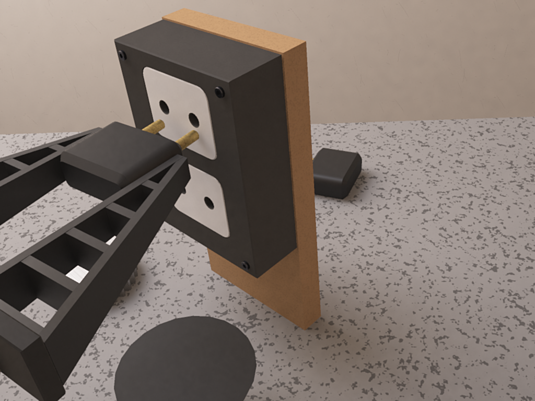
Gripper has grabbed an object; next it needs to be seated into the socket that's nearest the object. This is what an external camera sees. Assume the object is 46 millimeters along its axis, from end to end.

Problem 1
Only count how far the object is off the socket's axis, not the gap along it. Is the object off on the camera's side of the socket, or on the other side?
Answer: the other side
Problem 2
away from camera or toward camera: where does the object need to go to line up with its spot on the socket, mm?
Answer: toward camera, 3.1 mm
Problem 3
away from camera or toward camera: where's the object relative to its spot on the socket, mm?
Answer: away from camera, 3.1 mm
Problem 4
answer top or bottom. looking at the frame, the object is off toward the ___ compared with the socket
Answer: bottom
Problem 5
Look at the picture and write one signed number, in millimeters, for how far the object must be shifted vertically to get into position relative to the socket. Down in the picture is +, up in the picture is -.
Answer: -5.3 mm
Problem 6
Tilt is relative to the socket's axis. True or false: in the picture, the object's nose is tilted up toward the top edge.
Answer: True
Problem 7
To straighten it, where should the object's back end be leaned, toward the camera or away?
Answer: It should be leaned away from the camera.
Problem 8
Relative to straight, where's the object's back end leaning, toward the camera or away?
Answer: It's leaning toward the camera.
